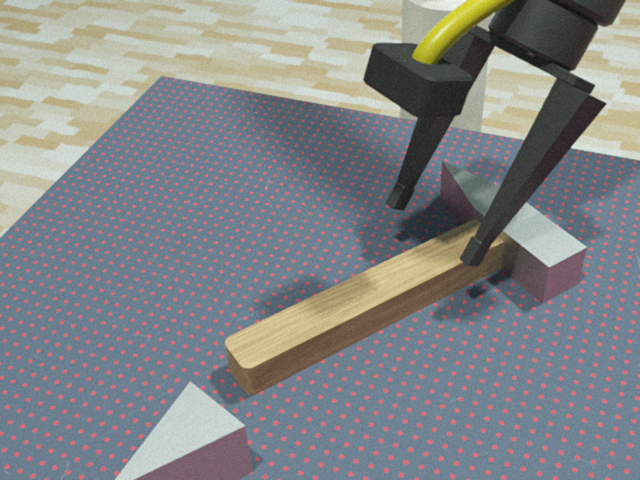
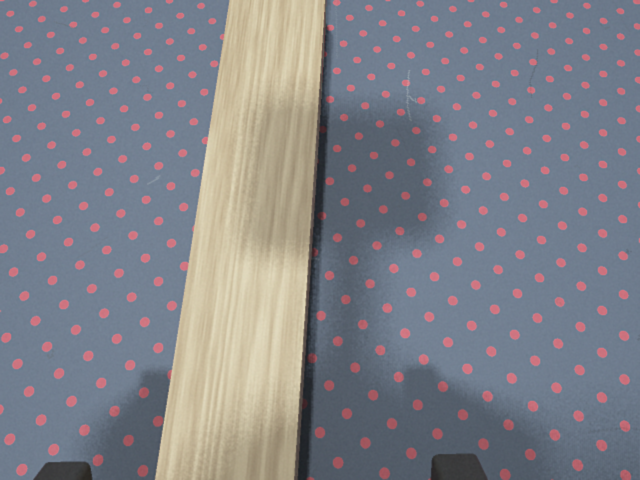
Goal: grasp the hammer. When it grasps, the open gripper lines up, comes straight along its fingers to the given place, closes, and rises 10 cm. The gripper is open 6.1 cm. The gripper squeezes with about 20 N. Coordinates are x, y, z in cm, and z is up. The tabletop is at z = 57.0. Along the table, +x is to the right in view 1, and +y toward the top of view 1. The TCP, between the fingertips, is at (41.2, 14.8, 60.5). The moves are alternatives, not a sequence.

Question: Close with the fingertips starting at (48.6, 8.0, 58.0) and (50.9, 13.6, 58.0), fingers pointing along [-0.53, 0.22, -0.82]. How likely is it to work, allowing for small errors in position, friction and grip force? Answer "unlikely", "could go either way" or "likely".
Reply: unlikely

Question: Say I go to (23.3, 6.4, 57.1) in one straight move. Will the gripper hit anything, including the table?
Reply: Yes.

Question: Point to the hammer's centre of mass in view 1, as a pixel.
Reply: (498, 239)

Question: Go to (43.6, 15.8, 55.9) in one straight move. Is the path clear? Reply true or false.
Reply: false
